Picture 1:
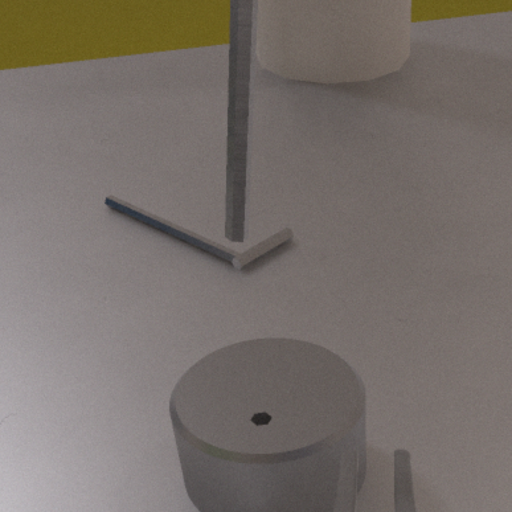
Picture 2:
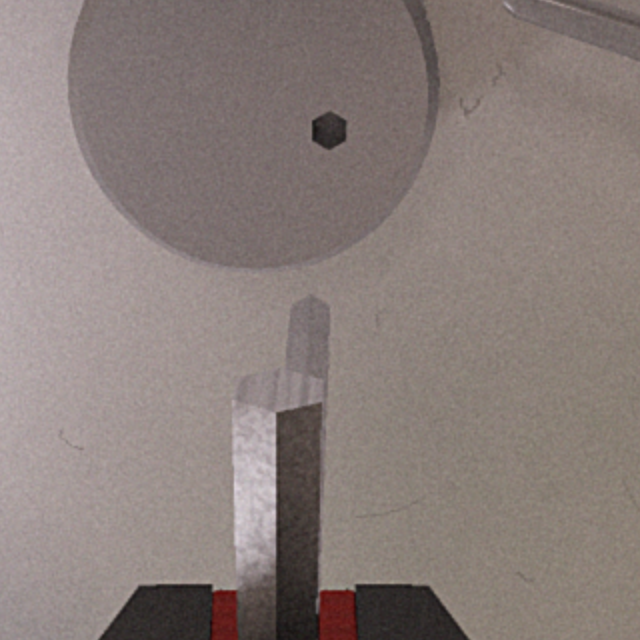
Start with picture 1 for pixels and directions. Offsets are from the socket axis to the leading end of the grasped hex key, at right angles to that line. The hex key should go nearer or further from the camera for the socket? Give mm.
Nearer, 2.8 mm.
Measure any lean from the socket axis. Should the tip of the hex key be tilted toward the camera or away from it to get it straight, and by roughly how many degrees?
Away from the camera, 3°
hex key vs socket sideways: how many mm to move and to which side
0.7 mm, right
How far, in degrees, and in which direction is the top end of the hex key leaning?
8° to the right
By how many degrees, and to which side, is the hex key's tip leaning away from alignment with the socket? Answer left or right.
8 degrees, left
